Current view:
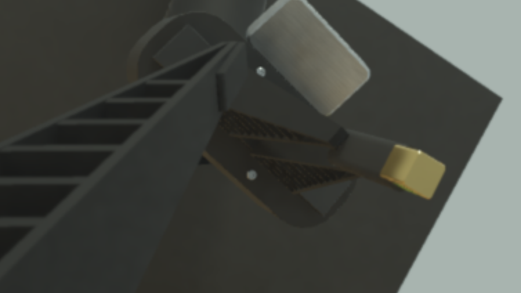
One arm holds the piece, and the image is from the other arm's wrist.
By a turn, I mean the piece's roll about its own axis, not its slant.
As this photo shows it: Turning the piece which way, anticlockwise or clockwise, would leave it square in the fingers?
clockwise
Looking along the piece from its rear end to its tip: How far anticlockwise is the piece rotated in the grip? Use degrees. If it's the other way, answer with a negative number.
-13.8
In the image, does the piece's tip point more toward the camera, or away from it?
toward
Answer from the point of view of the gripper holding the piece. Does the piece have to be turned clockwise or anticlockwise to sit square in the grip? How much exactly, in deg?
13.8° anticlockwise
